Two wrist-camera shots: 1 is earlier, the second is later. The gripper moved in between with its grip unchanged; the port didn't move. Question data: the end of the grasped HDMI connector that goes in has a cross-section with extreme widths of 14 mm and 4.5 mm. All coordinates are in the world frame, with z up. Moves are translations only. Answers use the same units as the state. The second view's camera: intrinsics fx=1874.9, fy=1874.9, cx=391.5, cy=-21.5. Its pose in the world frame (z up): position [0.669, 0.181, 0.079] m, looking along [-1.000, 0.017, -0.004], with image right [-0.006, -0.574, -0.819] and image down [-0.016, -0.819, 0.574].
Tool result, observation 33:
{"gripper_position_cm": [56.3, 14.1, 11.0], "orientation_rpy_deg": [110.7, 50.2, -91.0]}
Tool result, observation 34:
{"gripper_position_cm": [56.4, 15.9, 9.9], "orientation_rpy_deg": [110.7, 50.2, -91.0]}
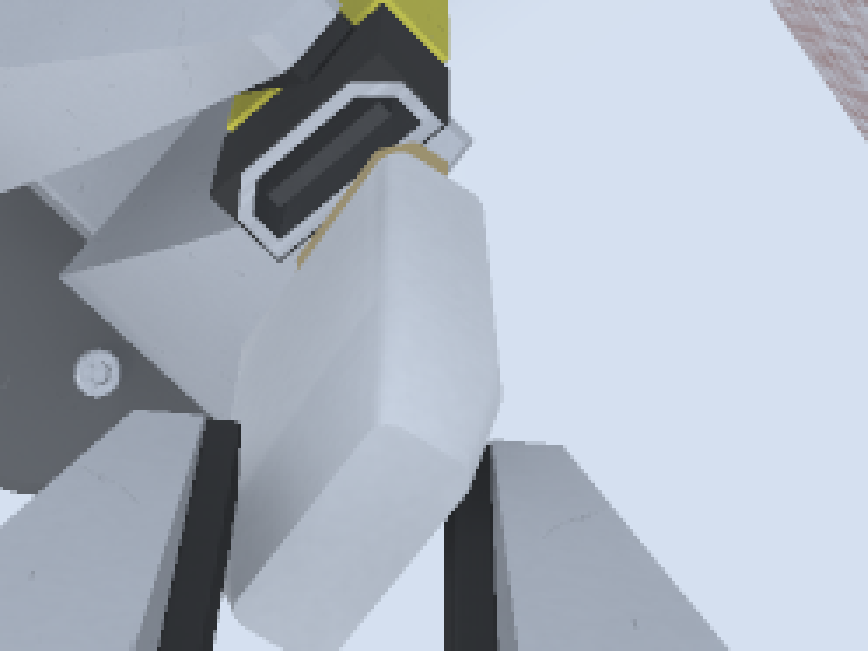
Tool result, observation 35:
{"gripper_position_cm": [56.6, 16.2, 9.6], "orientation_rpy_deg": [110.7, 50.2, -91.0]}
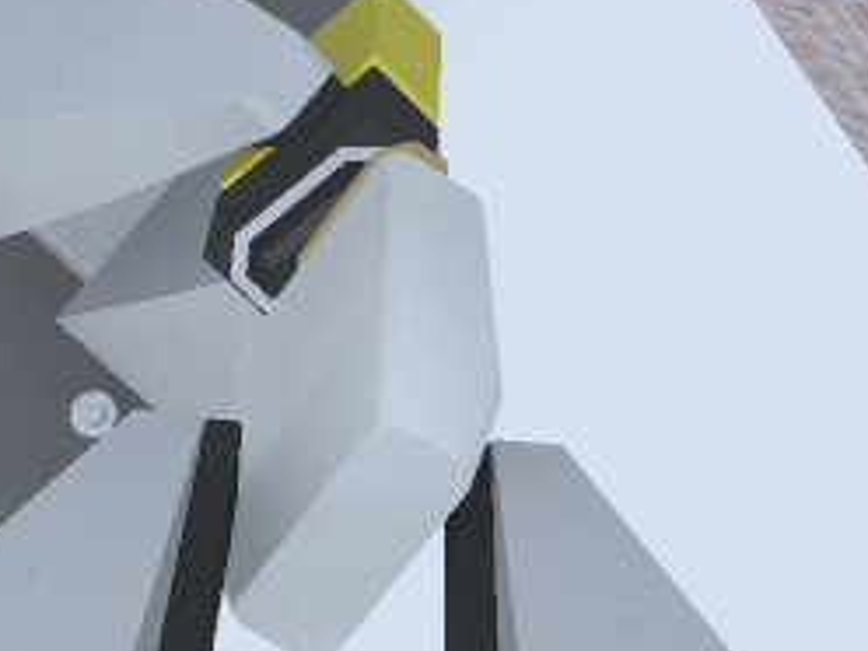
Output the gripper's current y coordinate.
16.2
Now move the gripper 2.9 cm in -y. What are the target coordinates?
[56.6, 13.3, 9.6]
